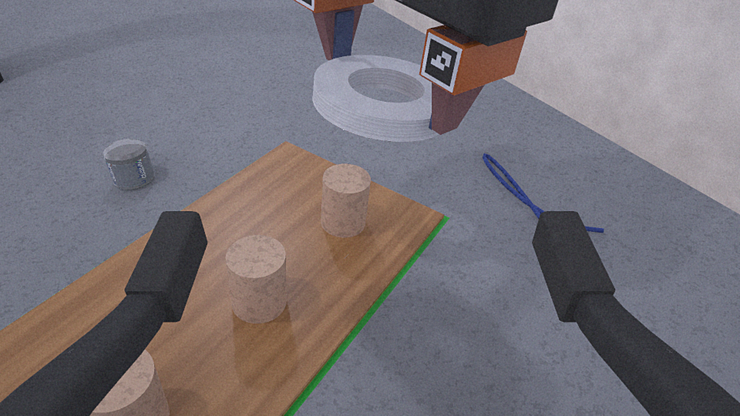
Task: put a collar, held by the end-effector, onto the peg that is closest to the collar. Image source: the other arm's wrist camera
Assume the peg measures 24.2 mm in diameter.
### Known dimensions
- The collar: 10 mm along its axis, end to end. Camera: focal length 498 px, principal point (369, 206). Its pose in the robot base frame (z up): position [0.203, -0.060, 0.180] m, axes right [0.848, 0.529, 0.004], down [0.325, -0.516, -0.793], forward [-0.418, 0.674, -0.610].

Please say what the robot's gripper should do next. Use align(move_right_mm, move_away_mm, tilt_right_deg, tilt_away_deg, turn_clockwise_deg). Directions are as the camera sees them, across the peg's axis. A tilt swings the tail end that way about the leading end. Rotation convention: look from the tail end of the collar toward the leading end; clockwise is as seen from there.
align(-13.3, 1.7, -2, -3, 0)
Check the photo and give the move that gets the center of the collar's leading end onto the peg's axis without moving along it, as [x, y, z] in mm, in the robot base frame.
[-12.4, -5.0, 1.4]
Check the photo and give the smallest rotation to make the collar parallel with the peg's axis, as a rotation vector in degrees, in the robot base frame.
[3, -1, 0]
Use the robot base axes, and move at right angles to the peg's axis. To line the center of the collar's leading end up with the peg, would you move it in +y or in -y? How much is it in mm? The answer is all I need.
-y, 5 mm
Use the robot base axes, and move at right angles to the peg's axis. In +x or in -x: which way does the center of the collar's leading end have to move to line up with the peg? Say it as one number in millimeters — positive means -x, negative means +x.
+12
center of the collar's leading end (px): (383, 104)
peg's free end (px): (346, 178)
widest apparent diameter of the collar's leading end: 141 px
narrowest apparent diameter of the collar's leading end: 64 px
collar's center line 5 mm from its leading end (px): (384, 94)
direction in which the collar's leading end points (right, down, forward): [-0.14, 0.78, 0.62]
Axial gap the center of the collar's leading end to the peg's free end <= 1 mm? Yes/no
no
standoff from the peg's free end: 44 mm
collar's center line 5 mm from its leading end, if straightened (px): (384, 94)
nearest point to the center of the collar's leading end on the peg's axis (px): (353, 99)
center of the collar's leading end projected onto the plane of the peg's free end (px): (373, 183)
